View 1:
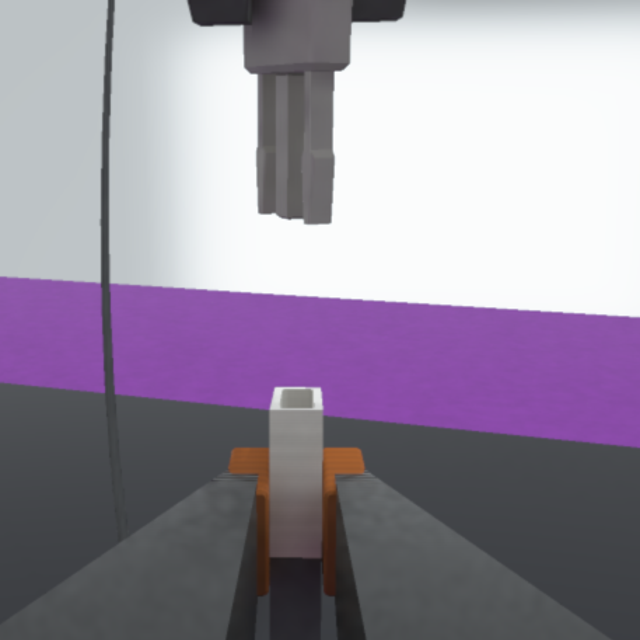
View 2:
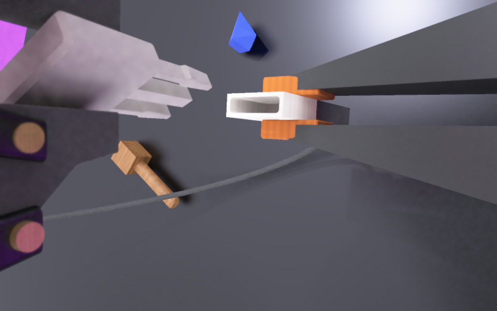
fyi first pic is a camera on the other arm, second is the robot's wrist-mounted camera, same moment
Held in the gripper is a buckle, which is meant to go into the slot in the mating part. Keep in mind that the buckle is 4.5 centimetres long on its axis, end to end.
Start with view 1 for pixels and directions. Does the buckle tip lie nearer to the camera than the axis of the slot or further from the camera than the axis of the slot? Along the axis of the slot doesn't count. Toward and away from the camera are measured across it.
Further

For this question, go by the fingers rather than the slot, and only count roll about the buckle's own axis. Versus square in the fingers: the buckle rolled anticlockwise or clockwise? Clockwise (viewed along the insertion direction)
Anticlockwise

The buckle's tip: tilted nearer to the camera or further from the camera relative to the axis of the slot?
Further

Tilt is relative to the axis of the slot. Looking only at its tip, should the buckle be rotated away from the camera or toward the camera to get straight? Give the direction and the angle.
Toward the camera, 9°

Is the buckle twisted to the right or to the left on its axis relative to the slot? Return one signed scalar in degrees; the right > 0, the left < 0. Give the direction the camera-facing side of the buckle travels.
30

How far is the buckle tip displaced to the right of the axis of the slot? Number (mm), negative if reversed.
-0.8
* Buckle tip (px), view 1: (293, 218)
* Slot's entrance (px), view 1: (297, 397)
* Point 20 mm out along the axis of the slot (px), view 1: (297, 276)
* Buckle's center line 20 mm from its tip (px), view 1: (293, 89)
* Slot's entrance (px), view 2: (253, 104)
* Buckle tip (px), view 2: (185, 97)
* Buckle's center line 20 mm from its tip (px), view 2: (132, 86)
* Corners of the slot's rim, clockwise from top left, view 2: (230, 97), (279, 95), (278, 113), (229, 113)
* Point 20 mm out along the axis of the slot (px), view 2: (213, 98)
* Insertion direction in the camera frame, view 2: [0.60, -0.01, 0.80]
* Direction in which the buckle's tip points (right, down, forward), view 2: [0.47, -0.01, 0.88]
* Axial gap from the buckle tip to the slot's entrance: 29.4 mm
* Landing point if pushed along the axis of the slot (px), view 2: (249, 107)
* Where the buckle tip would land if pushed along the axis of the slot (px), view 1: (292, 396)

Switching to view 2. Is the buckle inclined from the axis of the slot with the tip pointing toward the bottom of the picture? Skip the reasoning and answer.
Yes

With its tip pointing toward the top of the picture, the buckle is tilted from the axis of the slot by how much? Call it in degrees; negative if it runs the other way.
-2
